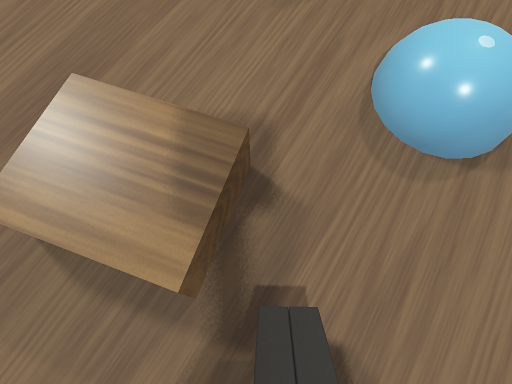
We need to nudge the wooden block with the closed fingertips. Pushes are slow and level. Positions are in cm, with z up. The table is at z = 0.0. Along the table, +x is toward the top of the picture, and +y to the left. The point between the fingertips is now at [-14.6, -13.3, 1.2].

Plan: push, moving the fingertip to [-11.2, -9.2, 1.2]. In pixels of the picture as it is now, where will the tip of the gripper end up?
[174, 222]

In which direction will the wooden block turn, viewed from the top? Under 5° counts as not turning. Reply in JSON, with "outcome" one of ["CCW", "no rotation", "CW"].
{"outcome": "no rotation"}

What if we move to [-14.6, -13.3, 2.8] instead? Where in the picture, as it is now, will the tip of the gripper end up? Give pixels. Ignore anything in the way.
[292, 323]

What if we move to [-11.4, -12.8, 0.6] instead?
[271, 232]

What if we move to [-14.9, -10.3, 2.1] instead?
[192, 332]
